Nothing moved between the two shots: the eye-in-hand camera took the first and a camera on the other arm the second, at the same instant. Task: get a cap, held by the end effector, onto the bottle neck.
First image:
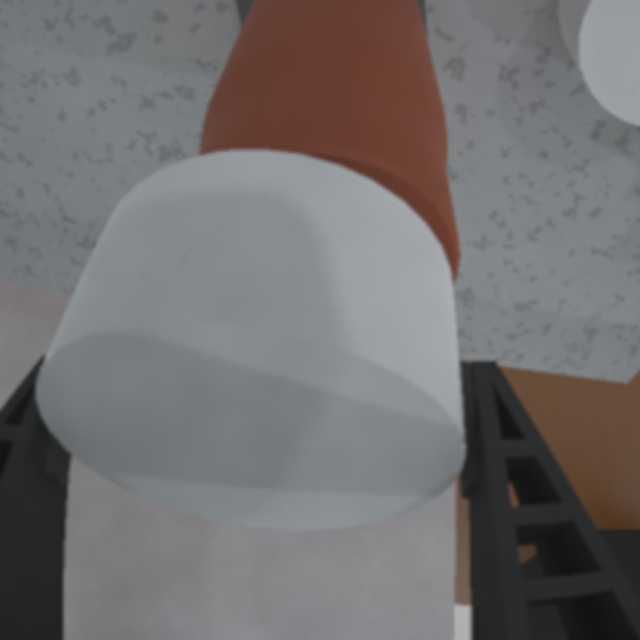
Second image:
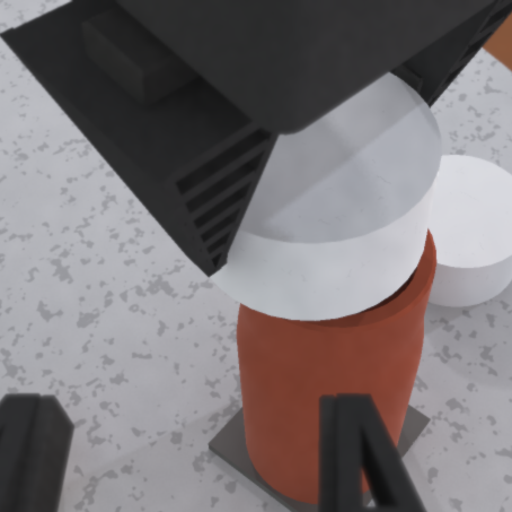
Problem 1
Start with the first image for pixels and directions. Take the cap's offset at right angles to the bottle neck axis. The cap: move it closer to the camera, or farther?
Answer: Farther
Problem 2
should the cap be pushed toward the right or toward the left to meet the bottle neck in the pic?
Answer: toward the right
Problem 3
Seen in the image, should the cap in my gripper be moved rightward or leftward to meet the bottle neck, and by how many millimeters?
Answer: Rightward, 6.3 mm
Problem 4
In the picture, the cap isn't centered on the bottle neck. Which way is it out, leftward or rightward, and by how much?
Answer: Leftward, 6.3 mm
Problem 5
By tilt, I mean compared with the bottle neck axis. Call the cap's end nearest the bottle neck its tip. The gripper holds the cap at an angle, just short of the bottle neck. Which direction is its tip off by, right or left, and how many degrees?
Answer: Right, 2 degrees
